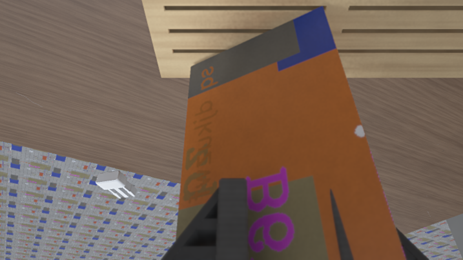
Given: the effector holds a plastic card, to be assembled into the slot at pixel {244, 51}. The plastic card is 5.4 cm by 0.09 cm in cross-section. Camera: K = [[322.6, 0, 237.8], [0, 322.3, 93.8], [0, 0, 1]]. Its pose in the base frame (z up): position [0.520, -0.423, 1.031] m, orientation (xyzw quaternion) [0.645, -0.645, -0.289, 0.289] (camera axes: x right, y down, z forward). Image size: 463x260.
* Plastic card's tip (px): (251, 39)
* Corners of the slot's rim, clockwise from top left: (174, 49), (314, 49), (314, 53), (174, 53)
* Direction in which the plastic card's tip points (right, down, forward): [-0.03, -0.77, 0.63]
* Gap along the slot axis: 1.7 mm
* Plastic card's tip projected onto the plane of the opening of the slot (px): (251, 36)
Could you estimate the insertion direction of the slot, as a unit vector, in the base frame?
[0.00, 0.00, -1.00]
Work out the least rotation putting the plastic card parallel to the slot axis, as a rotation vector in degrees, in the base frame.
[-2, 2, 0]
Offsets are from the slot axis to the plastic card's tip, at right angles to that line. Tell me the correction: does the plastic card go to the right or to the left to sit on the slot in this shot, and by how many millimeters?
To the left, 2.8 millimeters
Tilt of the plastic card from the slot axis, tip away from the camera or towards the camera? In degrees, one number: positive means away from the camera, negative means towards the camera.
-2.5
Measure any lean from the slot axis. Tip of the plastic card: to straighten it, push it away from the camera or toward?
Away
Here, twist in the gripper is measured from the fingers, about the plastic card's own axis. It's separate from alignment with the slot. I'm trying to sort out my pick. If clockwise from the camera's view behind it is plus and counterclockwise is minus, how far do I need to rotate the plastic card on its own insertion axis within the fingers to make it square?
30.3°
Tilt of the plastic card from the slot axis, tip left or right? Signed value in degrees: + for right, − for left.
-1.7
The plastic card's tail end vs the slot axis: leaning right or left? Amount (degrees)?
1.7 deg right
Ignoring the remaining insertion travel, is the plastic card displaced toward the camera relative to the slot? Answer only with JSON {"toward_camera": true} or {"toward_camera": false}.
{"toward_camera": true}
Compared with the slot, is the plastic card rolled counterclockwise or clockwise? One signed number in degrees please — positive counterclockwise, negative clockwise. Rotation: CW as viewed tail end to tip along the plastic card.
30.3
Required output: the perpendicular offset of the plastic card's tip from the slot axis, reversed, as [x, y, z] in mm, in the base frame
[-7.3, 2.4, 0.0]
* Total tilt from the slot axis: 3.0 deg
